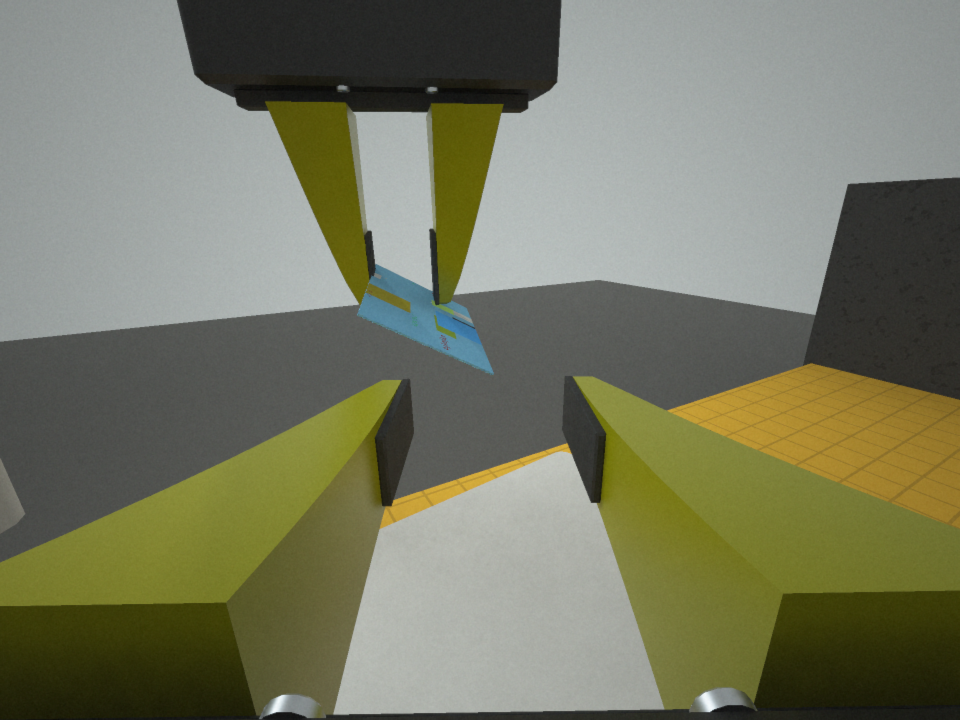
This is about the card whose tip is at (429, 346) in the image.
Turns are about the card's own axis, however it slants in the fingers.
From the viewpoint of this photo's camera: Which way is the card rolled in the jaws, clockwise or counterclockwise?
Clockwise
